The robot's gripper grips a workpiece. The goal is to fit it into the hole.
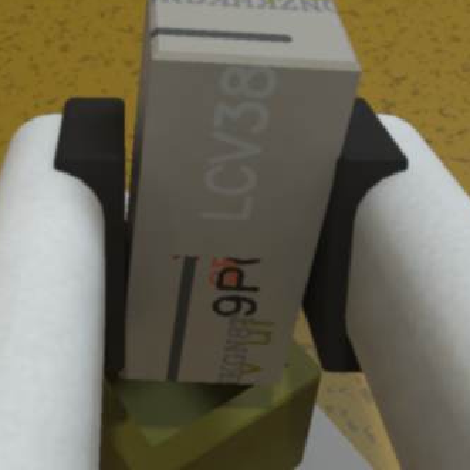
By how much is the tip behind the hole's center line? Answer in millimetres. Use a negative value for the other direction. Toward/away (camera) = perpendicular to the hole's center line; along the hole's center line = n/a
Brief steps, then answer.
Tip at x=195, y=334, hole at x=184, y=354
Gap along the axis ≈ 10.8 mm
Pushed straight in, it lands at x=190, y=385
Its miss has a component of 29.9 px toward the viewer
Scale that way ≈ 6.36 px/mm
Offset = 29.9 / 6.36 = 4.7 mm
So: -4.7

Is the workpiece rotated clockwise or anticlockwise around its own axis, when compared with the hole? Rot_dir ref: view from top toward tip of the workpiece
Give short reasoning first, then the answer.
Across its tip, its midline runs from x=124, y=331 to x=265, y=338
Matched to the hole, that would run from x=135, y=364 to x=250, y=307
So it's rolled about 32° clockwise
So: clockwise

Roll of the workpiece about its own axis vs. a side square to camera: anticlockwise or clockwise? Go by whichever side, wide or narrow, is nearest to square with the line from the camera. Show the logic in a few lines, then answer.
Across its tip, its midline runs from x=124, y=331 to x=265, y=338
Square to the camera, that would run from x=125, y=319 to x=266, y=350
So it's rolled about 12° anticlockwise
So: anticlockwise

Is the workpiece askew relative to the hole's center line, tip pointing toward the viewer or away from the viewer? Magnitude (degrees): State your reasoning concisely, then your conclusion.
Tip at x=195, y=334
30 mm back along its center line: x=225, y=153
If it were straight, that would be at x=210, y=158
The difference has a component of 6.0 px away from the viewer
At about 6.09 px/mm, that's 6.0 / 6.09 = 1.0 mm
Its top leans asin(1.0 / 30) = 2° that way, so its tip points toward the viewer
So: 2 degrees toward

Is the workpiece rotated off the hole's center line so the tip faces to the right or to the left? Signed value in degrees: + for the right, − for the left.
-3
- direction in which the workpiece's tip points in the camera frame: [-0.07, 0.85, 0.53]
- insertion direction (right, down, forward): [-0.01, 0.83, 0.55]
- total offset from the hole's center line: 4.8 mm
